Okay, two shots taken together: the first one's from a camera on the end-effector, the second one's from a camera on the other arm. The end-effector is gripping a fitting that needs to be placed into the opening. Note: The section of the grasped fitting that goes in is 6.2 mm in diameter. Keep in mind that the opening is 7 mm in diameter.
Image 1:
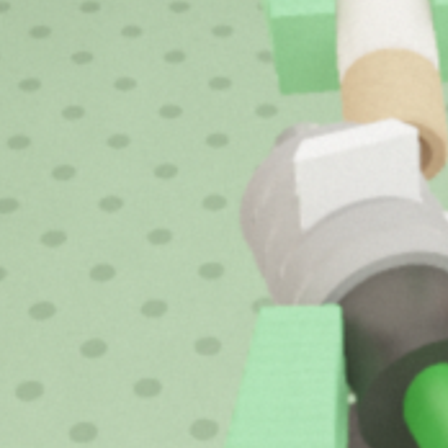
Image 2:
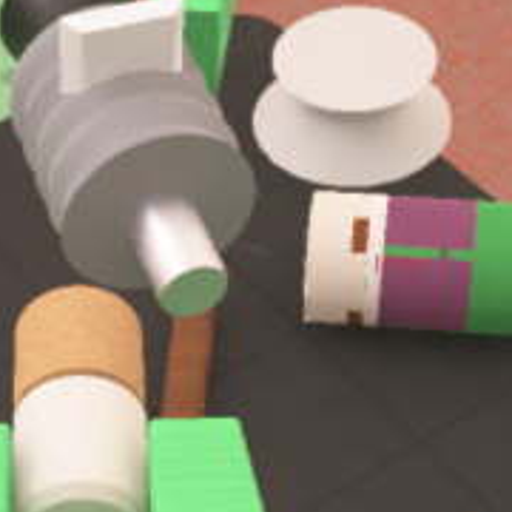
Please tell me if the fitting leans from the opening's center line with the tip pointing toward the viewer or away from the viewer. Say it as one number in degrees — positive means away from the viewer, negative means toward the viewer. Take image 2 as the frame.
+9
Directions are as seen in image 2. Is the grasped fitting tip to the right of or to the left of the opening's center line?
right
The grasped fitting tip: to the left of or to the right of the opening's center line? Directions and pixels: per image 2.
right
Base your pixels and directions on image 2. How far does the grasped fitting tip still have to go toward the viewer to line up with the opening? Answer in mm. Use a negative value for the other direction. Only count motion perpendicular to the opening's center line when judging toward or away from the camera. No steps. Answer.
-2.9
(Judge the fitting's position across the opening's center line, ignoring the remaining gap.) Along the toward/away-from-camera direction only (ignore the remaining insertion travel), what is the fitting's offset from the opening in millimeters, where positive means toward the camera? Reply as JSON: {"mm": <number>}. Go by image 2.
{"mm": 2.9}
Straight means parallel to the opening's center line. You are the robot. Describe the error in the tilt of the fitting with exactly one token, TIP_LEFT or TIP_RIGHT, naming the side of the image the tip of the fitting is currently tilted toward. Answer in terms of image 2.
TIP_RIGHT
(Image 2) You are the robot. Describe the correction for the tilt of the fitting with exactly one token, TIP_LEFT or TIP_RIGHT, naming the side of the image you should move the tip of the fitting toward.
TIP_LEFT
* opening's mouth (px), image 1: (398, 156)
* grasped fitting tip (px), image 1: (300, 147)
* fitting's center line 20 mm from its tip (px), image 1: (364, 268)
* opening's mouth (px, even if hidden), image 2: (78, 332)
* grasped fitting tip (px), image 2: (194, 291)
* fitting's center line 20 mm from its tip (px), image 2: (123, 137)
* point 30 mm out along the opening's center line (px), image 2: (75, 133)
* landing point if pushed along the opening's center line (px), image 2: (195, 299)
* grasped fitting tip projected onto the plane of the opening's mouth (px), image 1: (299, 140)
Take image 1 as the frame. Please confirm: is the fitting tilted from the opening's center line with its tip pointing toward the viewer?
no
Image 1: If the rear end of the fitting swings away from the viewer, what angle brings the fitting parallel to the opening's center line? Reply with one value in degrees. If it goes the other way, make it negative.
+8
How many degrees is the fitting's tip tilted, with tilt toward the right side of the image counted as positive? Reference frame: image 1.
-16°
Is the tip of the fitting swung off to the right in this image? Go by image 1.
No.
